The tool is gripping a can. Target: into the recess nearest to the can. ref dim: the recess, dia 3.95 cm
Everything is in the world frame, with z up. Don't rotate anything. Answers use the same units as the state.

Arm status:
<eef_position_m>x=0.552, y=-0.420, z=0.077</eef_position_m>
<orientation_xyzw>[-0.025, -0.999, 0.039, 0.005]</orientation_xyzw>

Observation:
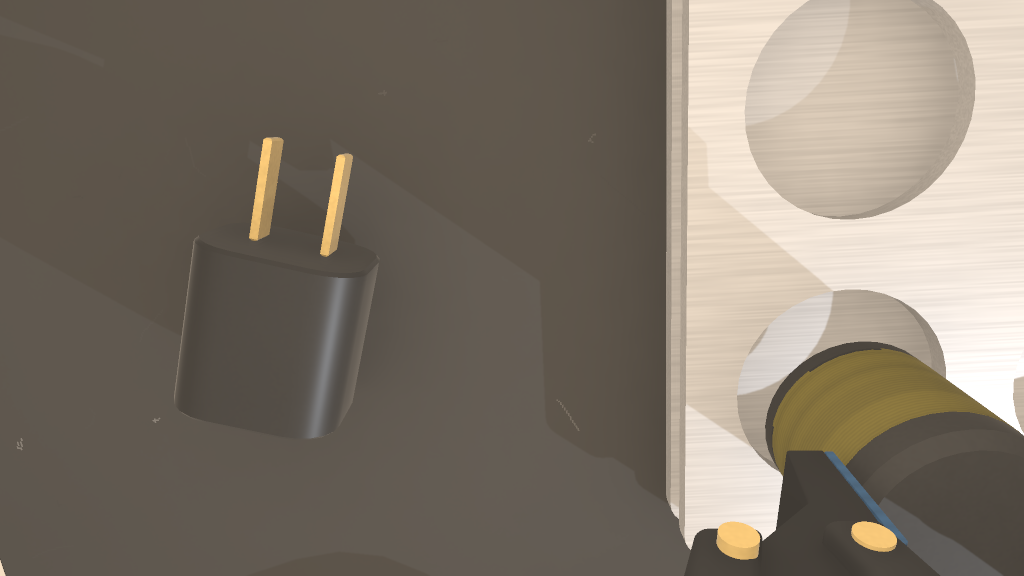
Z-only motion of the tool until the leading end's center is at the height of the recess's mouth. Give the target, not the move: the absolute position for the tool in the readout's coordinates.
x=0.552, y=-0.420, z=0.074
